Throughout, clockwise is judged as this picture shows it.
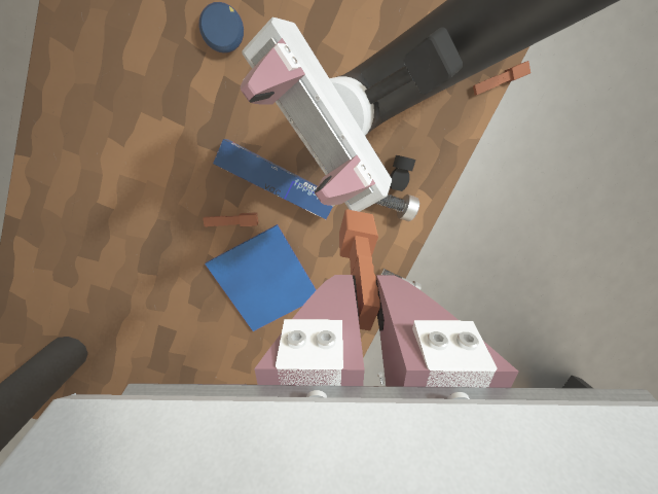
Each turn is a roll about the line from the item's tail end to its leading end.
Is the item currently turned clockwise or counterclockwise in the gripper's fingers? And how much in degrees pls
Clockwise, 12°
